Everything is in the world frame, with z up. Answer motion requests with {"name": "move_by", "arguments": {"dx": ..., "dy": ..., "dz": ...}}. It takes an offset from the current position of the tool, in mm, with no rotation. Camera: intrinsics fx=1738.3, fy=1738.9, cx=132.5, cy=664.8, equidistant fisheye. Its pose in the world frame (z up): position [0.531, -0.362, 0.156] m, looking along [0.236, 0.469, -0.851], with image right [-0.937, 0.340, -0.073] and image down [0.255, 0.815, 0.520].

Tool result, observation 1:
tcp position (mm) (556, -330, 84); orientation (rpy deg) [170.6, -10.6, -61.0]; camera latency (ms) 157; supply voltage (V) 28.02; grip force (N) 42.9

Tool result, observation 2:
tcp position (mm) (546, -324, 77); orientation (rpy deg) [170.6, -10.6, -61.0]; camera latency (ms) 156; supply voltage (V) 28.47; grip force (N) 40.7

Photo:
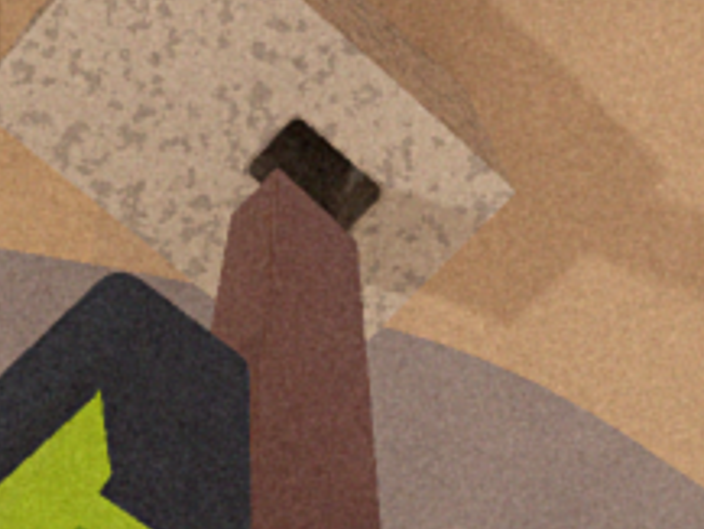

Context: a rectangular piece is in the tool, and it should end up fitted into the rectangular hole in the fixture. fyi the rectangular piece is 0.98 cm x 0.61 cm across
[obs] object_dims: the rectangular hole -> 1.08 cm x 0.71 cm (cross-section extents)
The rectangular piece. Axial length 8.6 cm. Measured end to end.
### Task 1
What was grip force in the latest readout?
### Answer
40.7 N
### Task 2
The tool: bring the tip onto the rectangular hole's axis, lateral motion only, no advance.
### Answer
{"name": "move_by", "arguments": {"dx": -3, "dy": -2, "dz": 0}}
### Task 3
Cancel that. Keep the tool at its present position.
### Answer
{"name": "move_by", "arguments": {"dx": 0, "dy": 0, "dz": 0}}
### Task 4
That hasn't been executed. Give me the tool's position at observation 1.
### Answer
(556, -330, 84)
